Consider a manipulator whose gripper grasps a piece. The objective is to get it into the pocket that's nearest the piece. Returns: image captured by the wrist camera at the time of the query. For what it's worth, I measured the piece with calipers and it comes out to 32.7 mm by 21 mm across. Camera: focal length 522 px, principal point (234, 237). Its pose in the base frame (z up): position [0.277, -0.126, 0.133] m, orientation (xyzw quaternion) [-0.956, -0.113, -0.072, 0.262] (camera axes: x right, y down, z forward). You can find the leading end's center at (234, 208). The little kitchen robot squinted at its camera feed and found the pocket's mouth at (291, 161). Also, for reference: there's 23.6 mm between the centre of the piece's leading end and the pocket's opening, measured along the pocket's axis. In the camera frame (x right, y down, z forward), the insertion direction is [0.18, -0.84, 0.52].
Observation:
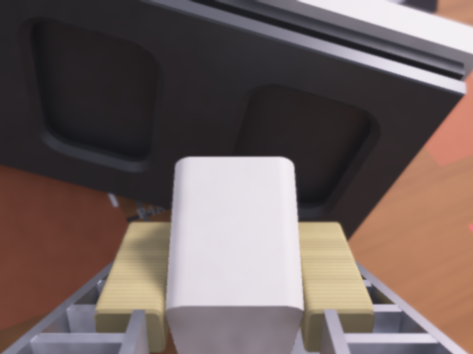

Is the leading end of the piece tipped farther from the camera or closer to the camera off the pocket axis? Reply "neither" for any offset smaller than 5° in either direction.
neither
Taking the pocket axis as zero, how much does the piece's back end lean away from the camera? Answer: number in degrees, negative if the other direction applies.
1
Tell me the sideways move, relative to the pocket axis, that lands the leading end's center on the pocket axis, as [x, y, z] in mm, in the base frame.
[11.5, 0.0, -8.9]
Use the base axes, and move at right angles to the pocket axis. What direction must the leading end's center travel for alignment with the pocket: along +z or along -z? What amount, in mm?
8.9 mm -z
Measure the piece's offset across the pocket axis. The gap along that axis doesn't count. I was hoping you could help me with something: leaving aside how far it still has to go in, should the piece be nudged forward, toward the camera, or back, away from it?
back
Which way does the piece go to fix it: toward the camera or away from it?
Away from the camera, 10.4 mm.
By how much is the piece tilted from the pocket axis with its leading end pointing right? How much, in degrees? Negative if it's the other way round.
-10
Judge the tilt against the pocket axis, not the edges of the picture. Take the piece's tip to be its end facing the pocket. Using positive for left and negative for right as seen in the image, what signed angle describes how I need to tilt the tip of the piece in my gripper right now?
-10°
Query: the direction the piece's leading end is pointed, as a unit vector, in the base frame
[-0.18, 0.98, 0.00]
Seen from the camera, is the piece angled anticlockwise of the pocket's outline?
Yes
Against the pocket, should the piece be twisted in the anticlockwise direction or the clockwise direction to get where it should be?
clockwise
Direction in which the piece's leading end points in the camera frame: [0.00, -0.87, 0.50]
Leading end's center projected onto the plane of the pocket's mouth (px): (253, 123)
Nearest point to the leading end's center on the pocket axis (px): (277, 244)
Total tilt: 10°
